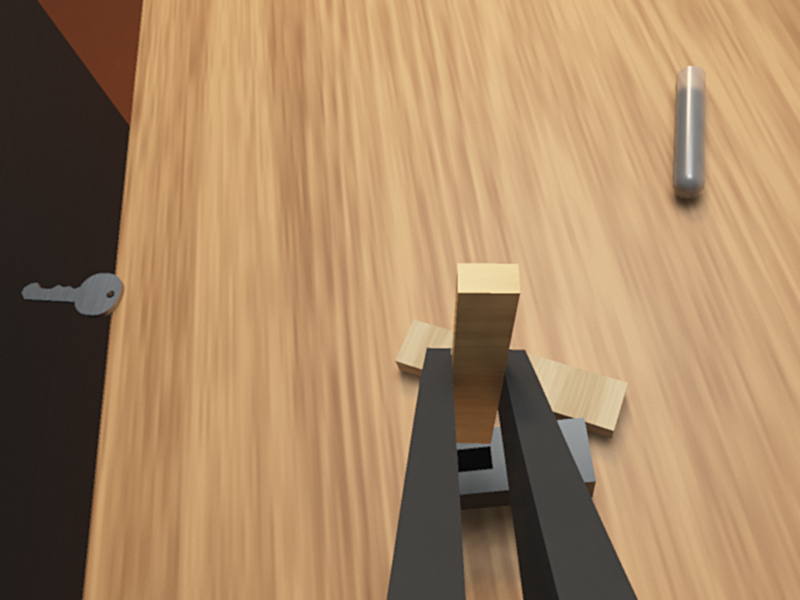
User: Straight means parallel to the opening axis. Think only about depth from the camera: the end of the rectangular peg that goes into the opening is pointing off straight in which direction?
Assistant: Toward the camera
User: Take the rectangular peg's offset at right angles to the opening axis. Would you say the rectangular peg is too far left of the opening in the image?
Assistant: No
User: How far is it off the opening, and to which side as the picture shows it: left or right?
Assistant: 1.6 mm to the right
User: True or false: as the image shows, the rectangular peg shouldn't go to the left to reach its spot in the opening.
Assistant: False
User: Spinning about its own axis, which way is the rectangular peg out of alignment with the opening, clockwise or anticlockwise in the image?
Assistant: It's out clockwise.
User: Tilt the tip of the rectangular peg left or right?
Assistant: Right
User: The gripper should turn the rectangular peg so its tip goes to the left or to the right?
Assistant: So the tip goes to the right.
